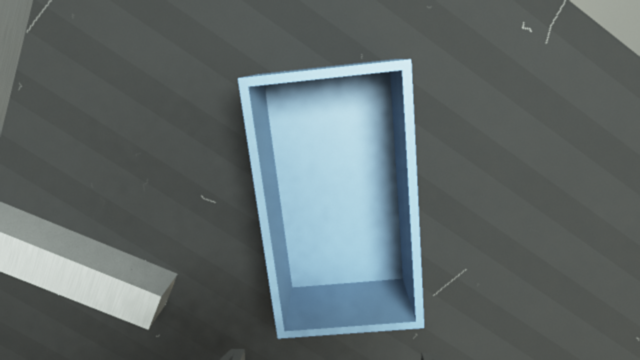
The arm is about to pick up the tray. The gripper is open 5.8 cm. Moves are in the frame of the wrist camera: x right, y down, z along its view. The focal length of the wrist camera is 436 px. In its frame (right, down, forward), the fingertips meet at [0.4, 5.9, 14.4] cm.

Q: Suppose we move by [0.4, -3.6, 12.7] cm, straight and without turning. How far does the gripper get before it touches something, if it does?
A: About 7.7 cm
